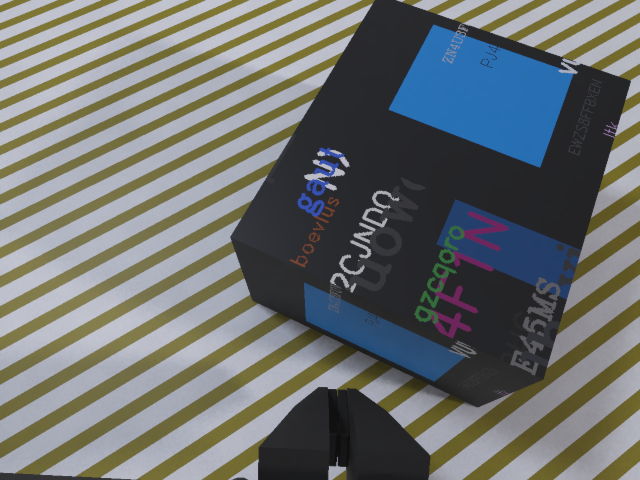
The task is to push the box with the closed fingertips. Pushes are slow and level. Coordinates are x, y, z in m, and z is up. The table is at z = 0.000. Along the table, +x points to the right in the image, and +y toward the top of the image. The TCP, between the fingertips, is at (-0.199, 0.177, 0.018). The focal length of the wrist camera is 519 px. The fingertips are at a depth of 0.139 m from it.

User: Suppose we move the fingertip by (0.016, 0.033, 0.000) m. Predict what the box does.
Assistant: It slides along with almost no turn.

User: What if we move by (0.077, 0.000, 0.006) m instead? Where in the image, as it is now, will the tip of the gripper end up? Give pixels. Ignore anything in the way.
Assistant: (635, 399)
